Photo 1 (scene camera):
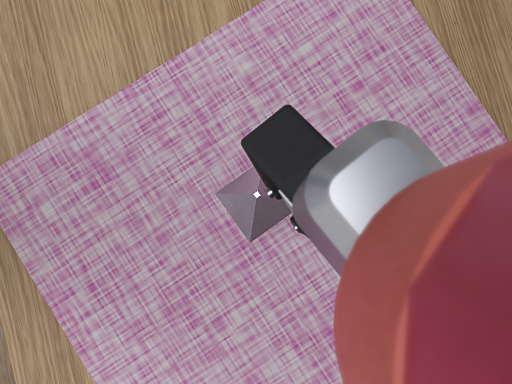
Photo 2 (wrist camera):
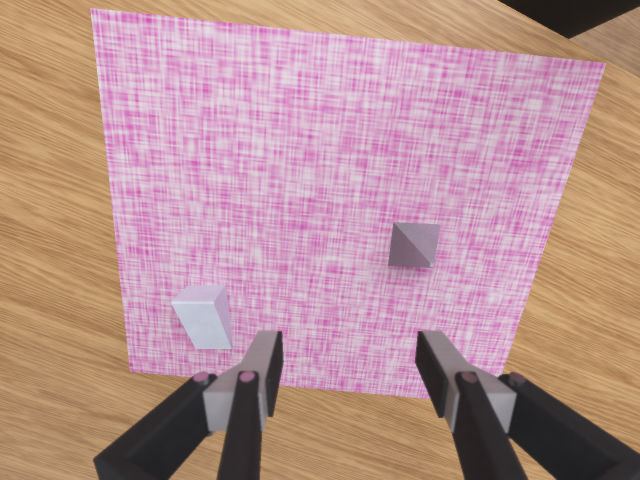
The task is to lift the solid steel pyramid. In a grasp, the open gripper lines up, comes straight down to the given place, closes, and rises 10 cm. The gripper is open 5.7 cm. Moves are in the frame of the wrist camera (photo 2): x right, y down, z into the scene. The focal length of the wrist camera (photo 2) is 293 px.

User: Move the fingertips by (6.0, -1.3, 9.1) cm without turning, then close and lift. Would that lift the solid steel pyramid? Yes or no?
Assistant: No

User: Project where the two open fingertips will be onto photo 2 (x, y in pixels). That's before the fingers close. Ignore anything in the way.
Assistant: (379, 285) and (456, 284)

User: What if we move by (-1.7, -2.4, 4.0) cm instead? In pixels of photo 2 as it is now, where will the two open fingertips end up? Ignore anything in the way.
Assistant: (261, 278) and (361, 278)

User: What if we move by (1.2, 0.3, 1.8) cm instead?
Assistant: (312, 340) and (429, 340)

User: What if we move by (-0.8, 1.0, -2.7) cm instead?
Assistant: (250, 406) and (420, 407)

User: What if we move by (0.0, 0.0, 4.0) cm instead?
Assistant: (291, 320) and (392, 320)

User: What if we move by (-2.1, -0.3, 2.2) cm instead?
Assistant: (247, 324) and (360, 324)

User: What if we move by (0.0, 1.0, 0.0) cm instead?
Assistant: (283, 368) and (415, 368)

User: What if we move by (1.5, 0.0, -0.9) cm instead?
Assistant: (318, 354) and (461, 354)

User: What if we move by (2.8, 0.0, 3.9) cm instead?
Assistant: (342, 321) and (443, 321)
